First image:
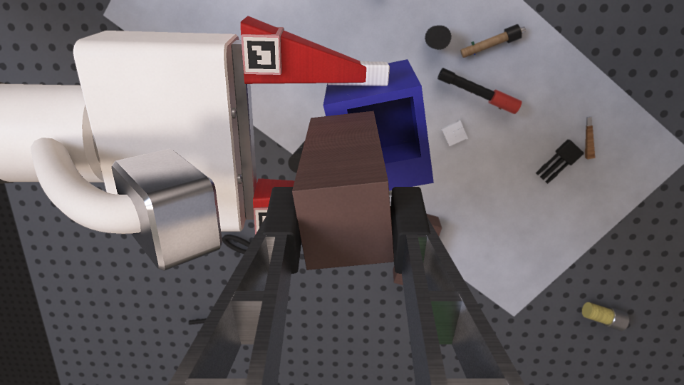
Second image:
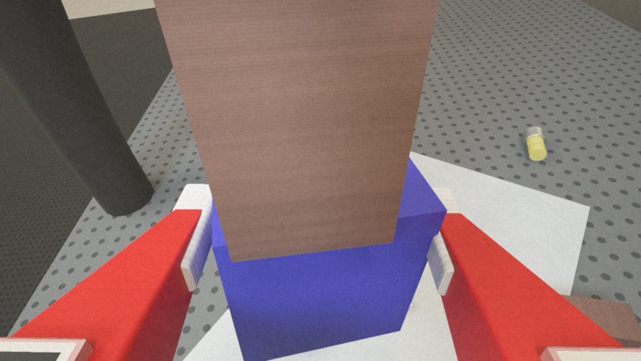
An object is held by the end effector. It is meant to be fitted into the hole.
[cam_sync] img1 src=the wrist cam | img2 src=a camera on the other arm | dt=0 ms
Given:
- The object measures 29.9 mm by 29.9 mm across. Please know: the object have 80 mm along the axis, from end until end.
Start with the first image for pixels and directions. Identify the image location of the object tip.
(345, 144)
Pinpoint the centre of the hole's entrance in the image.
(385, 133)
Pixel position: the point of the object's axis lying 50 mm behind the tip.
(345, 187)
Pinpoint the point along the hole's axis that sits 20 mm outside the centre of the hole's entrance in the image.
(388, 149)
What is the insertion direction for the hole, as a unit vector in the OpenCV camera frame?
[0.01, -0.48, 0.88]
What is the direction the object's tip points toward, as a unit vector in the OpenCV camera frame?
[0.00, -0.43, 0.90]
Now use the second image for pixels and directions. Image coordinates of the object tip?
(305, 198)
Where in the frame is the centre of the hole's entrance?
(290, 157)
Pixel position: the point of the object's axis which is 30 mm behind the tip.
(297, 61)
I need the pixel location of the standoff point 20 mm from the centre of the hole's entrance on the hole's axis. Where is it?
(287, 86)
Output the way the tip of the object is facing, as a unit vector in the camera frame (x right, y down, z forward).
[0.02, 0.76, 0.65]
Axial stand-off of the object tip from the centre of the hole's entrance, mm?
3.3 mm
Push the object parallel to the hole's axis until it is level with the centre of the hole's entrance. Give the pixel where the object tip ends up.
(305, 208)
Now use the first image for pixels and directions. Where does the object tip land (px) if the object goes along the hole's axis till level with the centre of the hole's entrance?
(345, 141)
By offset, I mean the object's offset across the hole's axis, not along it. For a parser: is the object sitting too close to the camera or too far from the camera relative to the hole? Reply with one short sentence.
It is too far from the camera.
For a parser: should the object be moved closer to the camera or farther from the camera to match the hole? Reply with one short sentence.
It should be moved closer to the camera.
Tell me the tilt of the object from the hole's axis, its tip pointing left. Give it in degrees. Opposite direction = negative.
1
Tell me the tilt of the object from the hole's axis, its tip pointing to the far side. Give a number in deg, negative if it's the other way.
3
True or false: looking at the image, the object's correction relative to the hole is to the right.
True
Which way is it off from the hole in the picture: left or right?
Left
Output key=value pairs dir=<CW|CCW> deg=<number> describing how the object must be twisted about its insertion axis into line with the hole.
dir=CCW deg=5
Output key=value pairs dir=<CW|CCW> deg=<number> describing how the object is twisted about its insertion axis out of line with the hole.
dir=CW deg=5
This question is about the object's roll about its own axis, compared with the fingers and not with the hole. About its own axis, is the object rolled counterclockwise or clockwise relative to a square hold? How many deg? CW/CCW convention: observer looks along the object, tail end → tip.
counterclockwise, 6°
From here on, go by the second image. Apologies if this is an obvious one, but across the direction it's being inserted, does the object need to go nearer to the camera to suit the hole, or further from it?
further
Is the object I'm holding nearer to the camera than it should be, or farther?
It's nearer than it should be.
